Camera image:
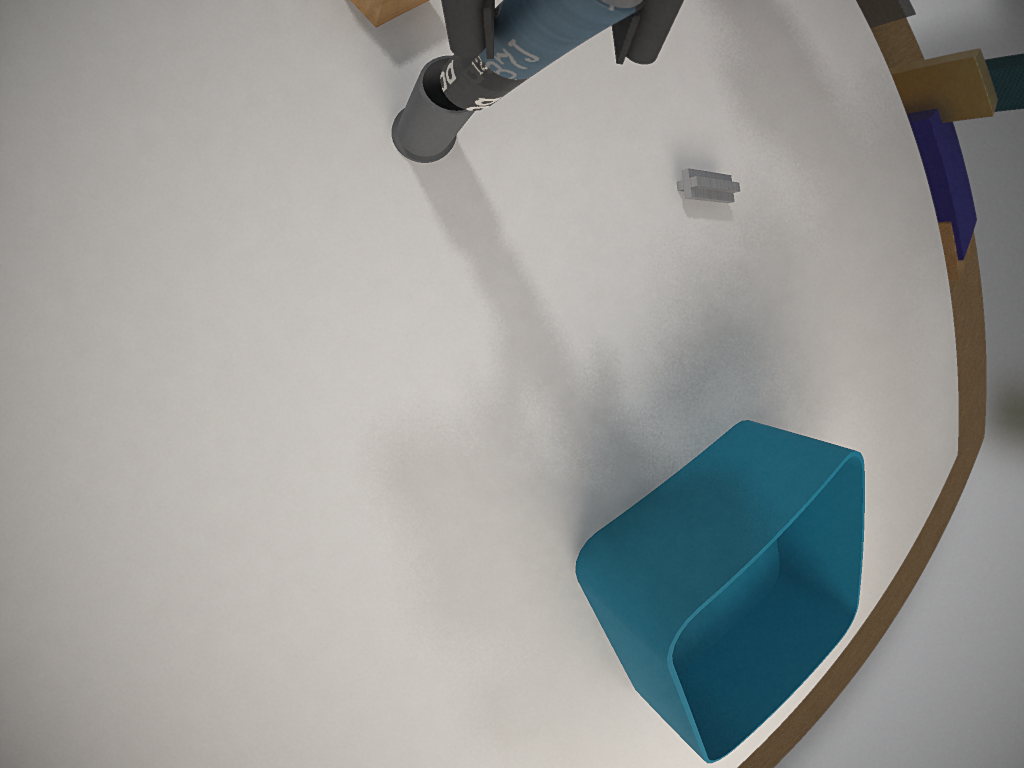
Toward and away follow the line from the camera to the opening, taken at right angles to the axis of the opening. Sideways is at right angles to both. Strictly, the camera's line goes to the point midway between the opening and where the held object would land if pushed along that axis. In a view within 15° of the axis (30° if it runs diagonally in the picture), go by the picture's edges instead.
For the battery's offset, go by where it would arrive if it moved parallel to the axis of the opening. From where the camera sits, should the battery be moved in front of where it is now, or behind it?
behind

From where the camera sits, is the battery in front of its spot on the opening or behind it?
in front

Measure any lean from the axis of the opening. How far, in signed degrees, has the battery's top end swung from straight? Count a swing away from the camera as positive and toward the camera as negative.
-2°

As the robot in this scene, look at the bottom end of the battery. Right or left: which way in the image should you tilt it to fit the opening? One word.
right

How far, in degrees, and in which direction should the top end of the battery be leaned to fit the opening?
6° to the left

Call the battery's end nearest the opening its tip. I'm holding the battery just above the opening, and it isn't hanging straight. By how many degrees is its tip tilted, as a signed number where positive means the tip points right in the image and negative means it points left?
-6°

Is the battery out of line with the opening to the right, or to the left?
right

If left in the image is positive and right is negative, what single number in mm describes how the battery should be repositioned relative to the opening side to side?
+4.1 mm

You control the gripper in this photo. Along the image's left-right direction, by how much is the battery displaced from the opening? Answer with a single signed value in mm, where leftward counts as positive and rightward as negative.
-4.1 mm
